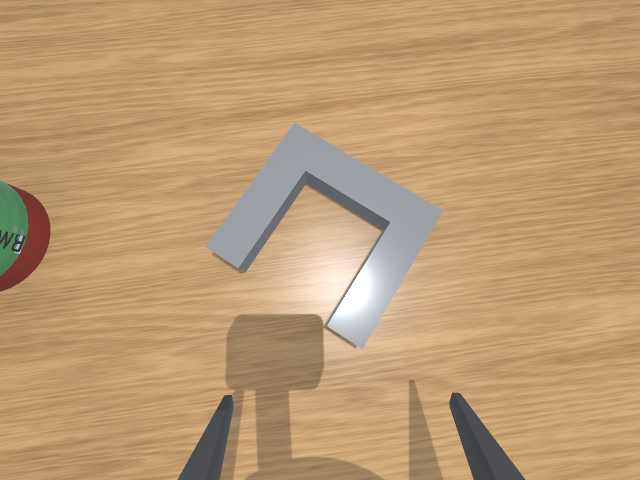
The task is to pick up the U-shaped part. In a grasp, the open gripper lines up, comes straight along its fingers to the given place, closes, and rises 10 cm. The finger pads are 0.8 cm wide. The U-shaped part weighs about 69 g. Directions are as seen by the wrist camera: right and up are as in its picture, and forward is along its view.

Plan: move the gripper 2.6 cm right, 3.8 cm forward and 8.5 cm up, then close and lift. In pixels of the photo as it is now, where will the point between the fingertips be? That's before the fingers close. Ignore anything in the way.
[390, 185]

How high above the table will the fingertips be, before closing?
2.9 cm

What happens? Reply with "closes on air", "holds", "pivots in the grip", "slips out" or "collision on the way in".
closes on air

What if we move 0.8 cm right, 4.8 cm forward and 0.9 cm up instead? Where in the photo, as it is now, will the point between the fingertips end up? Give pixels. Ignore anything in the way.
[351, 337]

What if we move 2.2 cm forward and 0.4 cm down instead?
[338, 384]
